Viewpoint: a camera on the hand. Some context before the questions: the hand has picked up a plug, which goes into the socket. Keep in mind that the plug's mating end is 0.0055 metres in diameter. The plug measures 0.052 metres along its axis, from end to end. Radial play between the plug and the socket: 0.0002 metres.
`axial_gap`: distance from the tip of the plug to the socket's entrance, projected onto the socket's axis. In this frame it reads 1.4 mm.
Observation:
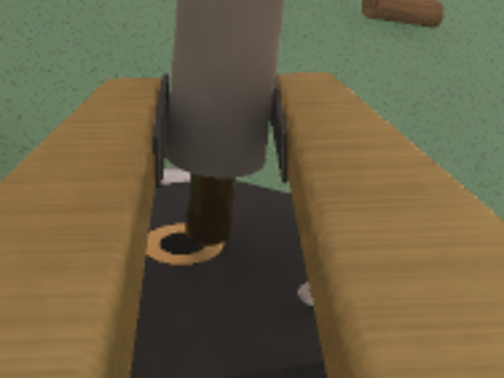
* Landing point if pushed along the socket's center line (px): (206, 249)
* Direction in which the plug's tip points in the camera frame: [-0.10, 0.95, 0.31]
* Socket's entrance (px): (182, 243)
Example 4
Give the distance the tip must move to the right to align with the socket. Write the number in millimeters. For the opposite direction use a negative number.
-3.0
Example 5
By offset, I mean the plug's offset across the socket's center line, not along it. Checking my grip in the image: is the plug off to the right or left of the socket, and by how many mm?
Right, 3.0 mm
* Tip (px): (206, 238)
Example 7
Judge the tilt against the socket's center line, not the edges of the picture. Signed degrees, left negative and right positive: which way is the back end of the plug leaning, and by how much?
+5°
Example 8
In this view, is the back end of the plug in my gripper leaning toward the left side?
No
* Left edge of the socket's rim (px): (159, 243)
